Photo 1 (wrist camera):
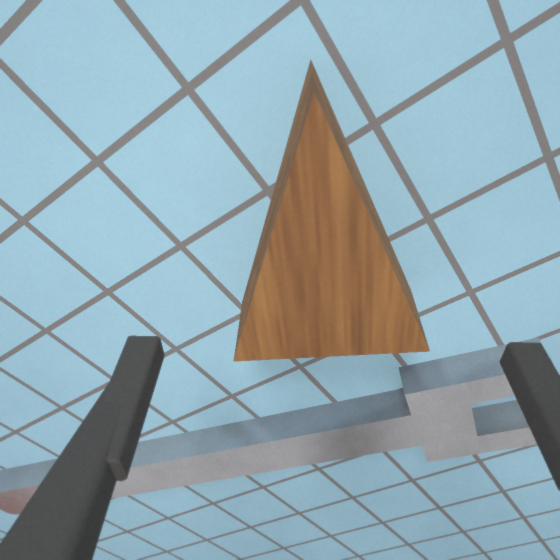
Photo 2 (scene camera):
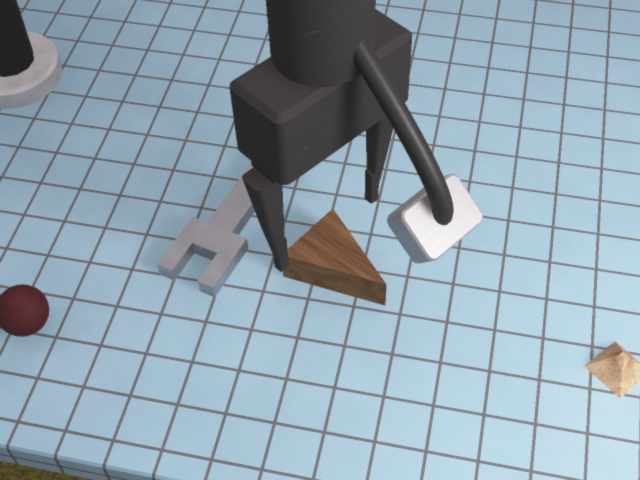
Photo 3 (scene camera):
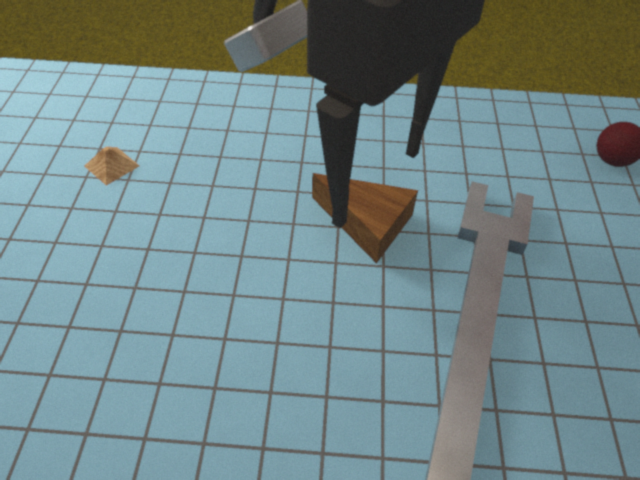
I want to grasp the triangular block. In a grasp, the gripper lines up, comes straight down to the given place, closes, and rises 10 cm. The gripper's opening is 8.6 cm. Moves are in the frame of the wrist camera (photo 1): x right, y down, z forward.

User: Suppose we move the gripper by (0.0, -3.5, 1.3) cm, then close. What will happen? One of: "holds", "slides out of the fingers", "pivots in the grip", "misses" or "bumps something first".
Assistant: holds

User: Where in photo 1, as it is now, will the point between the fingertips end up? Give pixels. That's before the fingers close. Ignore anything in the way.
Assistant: (326, 220)
